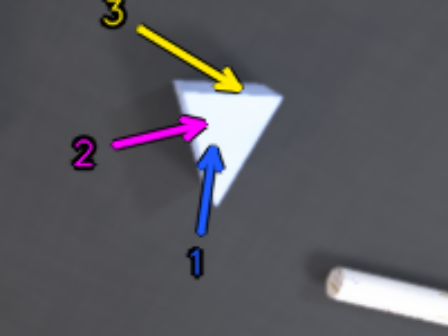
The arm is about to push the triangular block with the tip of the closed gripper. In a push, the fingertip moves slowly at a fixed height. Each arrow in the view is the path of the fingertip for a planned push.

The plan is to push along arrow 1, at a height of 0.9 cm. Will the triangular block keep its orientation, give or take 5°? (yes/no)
yes

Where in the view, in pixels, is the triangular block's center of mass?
(219, 126)

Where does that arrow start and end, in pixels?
From (201, 232) to (213, 149)
